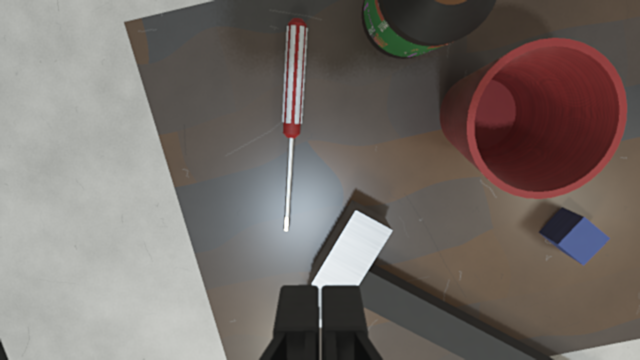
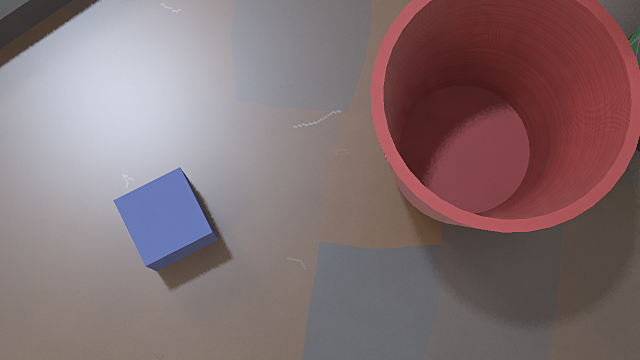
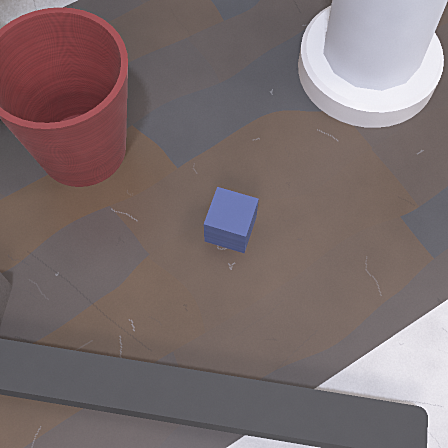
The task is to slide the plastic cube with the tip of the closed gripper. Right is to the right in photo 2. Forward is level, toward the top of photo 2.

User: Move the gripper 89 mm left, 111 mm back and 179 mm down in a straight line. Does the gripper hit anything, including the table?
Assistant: No
